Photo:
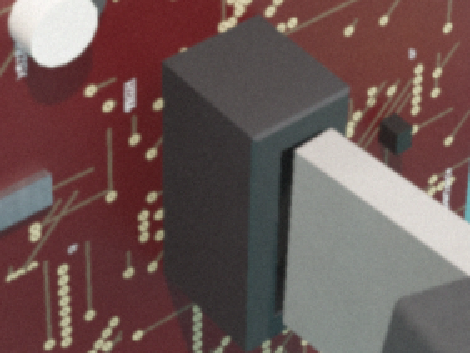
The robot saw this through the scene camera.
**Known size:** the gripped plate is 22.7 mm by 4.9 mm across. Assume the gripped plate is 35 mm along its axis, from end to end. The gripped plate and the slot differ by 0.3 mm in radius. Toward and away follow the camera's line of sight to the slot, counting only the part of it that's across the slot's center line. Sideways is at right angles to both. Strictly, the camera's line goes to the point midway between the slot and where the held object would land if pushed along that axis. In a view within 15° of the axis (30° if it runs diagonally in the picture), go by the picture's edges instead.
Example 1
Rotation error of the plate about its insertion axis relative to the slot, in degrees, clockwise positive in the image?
+2
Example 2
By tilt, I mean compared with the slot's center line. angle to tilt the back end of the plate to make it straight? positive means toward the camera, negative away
+3°
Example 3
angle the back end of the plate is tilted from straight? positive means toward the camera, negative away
-3°
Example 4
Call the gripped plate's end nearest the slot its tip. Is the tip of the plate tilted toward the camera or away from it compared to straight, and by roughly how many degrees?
Toward the camera, 3°
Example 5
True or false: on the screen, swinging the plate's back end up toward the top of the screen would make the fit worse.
True
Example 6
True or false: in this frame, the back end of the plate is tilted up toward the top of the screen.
True
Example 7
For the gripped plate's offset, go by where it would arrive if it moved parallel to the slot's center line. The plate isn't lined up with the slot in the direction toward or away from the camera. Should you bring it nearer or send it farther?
Farther
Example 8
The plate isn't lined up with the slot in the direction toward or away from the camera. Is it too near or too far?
Too near
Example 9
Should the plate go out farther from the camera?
Yes
